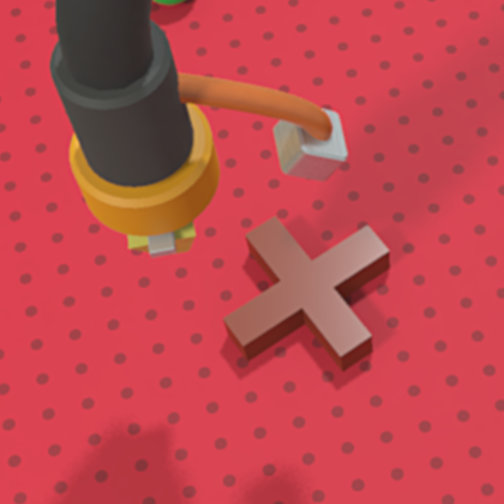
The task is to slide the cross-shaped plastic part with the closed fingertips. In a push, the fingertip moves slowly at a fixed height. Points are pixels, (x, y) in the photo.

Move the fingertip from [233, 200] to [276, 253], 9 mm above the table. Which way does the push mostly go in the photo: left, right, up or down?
down

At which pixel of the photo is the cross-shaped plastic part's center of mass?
[308, 292]

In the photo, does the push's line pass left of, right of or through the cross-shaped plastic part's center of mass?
Through it

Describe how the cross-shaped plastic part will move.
It slides along with almost no turn.
